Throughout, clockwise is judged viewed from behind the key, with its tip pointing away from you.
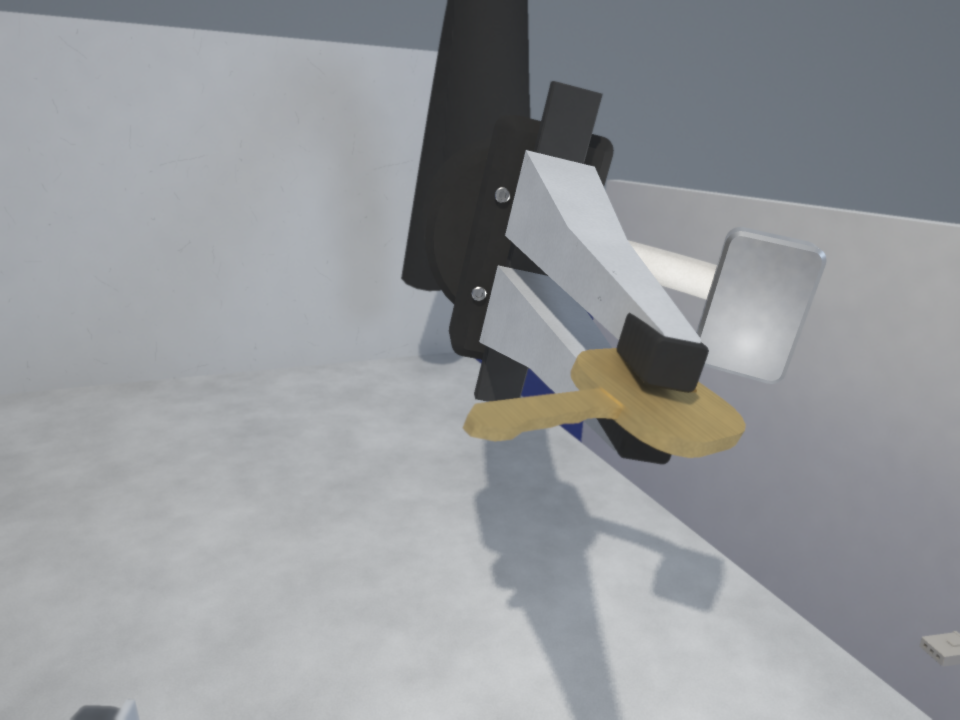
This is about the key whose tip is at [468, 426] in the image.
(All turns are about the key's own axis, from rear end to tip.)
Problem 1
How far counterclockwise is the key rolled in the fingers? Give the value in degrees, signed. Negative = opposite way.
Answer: 10
